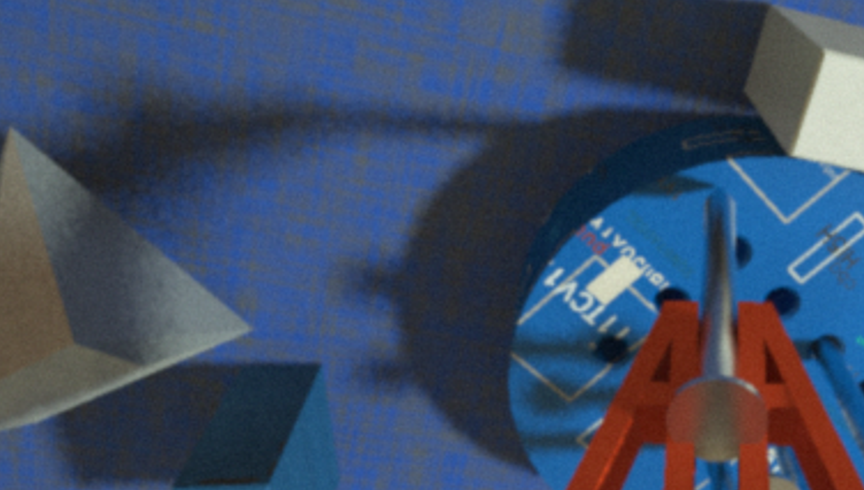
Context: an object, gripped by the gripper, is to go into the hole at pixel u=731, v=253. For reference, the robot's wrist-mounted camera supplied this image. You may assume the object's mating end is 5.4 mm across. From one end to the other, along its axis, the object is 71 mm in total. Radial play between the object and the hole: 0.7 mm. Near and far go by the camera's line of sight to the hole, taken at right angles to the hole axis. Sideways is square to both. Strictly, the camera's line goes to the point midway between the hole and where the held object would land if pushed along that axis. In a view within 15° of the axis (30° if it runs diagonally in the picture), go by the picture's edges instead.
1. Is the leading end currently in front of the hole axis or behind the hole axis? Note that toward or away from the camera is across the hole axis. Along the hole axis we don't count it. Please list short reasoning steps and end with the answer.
Leading end at (719, 188), hole at (731, 253)
Gap along the axis ≈ 1.1 mm
Pushed straight in, it lands at (718, 186)
Its miss has a component of 66.8 px toward the viewer
Scale that way ≈ 4.65 px/mm
Offset = 66.8 / 4.65 = 14.4 mm
=> In front
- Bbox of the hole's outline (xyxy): [714, 237, 748, 268]
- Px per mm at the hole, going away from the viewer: 4.5
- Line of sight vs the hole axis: 28 degrees
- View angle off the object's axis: 22 degrees
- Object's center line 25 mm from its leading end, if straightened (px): (744, 245)
